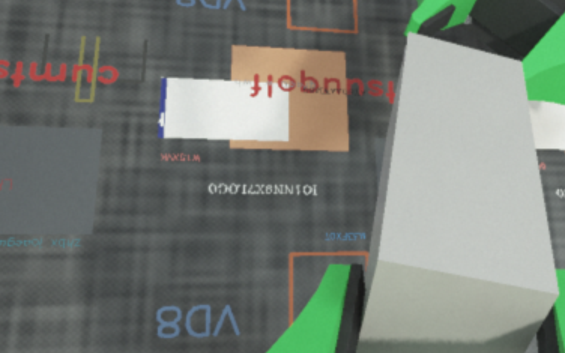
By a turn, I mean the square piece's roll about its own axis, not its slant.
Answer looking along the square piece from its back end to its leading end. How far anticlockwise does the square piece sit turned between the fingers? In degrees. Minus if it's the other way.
-14
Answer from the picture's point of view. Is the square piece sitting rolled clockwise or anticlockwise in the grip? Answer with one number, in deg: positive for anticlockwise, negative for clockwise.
-14
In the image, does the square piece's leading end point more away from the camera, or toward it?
Away
